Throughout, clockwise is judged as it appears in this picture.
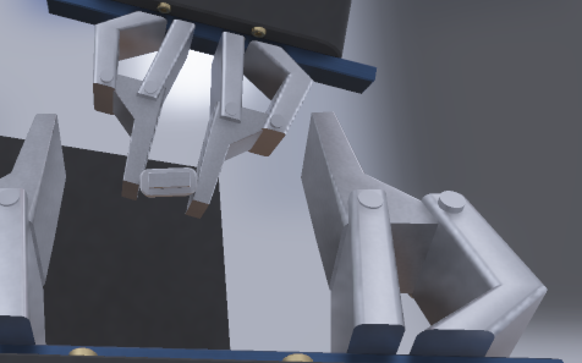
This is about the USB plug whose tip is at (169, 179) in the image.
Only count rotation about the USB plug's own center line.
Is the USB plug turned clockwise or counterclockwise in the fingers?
Counterclockwise

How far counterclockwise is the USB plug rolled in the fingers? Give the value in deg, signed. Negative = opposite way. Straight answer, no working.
+18
